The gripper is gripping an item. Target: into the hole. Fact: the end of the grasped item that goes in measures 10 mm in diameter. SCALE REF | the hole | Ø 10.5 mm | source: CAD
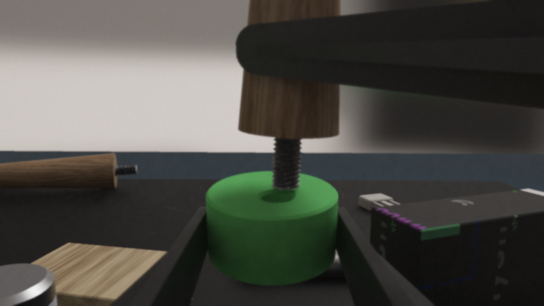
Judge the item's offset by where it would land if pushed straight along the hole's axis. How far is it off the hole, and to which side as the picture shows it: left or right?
2.9 mm to the right

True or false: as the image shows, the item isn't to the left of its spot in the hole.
True

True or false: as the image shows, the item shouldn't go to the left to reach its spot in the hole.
False

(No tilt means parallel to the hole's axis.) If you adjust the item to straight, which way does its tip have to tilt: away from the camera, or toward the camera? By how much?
Away from the camera, 4 degrees

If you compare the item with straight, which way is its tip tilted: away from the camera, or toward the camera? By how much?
Toward the camera, 4 degrees

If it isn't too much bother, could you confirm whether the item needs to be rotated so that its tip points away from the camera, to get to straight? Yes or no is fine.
Yes

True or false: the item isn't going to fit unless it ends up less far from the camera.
True

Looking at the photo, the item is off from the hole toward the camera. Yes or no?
No

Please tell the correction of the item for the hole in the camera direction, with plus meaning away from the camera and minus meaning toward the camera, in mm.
-5.3 mm

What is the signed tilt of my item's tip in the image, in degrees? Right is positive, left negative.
-2°

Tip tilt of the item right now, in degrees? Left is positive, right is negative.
+2°
